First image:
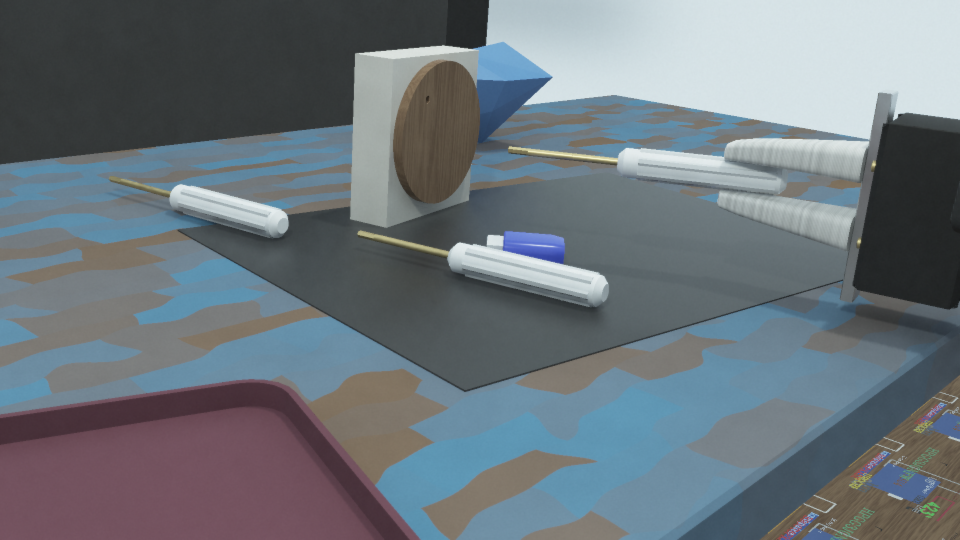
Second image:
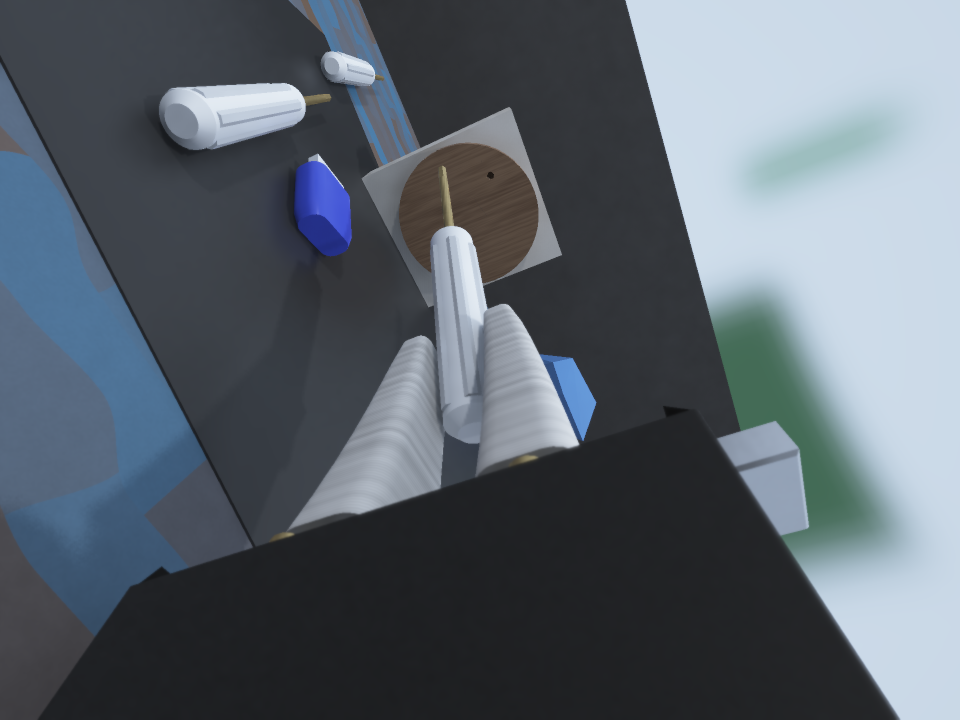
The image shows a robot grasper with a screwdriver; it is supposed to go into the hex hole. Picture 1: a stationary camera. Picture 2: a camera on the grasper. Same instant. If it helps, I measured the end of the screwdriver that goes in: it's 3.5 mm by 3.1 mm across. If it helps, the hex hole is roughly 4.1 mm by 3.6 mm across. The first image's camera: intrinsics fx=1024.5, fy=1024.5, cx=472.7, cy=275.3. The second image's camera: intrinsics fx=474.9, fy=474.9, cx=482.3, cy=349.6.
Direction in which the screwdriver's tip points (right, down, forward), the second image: [-0.12, -0.70, 0.70]
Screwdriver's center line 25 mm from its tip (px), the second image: (445,198)
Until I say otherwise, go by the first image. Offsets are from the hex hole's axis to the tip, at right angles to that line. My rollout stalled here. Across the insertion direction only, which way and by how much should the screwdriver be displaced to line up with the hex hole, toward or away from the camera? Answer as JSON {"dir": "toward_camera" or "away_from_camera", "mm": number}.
{"dir": "away_from_camera", "mm": 16.8}
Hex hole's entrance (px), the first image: (427,99)
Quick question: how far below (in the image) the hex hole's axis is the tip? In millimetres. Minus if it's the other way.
18.3
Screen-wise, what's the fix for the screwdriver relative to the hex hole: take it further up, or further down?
Take it further up on the screen.
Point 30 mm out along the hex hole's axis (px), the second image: (491,186)
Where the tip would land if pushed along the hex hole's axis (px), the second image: (450,150)
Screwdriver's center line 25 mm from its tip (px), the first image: (558,155)
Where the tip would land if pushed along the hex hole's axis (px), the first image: (405,131)
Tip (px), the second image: (441,169)
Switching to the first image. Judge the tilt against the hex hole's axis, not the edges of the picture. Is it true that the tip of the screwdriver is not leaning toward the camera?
No
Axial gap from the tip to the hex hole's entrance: 62.2 mm
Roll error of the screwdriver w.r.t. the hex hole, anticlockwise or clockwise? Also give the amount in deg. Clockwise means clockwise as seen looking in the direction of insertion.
Unclear from this view: somewhere between 30° clockwise and 5° anticlockwise. I'd look again from closer, or from another side.
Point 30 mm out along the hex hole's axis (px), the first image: (475,107)
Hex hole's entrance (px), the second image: (490,175)
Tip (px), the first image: (508,149)
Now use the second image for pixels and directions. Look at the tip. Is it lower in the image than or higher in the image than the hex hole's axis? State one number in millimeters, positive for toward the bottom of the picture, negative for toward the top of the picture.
-12.9
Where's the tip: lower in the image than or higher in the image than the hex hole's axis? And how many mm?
12.9 mm higher
